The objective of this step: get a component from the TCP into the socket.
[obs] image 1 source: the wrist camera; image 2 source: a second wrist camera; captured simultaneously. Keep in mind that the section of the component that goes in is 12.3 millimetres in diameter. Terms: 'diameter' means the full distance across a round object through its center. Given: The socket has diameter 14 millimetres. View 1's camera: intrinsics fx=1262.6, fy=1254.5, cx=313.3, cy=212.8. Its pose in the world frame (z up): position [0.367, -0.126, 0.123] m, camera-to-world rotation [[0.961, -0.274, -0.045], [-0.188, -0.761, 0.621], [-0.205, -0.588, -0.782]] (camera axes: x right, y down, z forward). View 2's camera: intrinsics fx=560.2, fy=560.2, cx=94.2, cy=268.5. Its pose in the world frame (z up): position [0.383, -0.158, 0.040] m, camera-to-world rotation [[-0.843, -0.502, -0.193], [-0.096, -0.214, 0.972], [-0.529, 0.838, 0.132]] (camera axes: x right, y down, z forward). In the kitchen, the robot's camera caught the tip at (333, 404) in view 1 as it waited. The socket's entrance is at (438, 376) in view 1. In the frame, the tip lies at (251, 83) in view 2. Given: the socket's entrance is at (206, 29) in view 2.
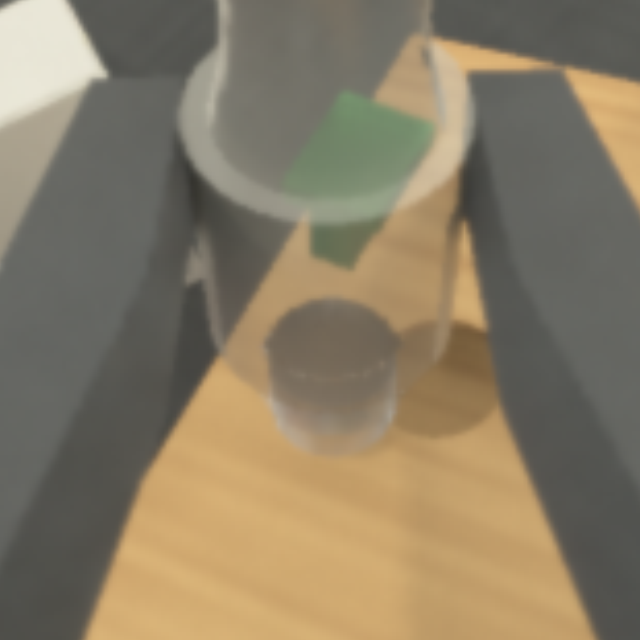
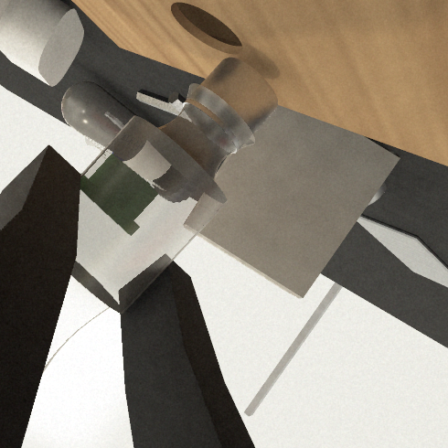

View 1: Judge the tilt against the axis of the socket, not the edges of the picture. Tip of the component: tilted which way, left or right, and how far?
11° to the left
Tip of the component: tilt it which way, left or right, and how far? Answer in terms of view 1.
11° to the right
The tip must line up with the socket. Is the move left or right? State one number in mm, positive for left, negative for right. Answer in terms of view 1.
-11.1
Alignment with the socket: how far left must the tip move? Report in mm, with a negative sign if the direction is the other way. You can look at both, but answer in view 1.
-11.1
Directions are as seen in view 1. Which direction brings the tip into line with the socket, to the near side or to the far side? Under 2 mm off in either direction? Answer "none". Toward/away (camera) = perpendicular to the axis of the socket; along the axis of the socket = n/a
none
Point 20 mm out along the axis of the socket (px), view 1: (410, 269)
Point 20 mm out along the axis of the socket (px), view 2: (141, 133)
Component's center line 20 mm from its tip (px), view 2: (169, 171)
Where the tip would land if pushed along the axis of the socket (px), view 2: (262, 65)
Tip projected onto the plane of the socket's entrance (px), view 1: (339, 420)
